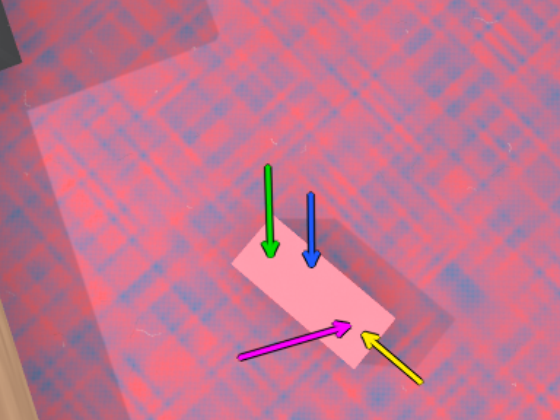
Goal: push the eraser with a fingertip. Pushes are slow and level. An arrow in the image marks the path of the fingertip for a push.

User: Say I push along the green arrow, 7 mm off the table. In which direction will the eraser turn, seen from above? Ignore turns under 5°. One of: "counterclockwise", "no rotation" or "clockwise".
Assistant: counterclockwise
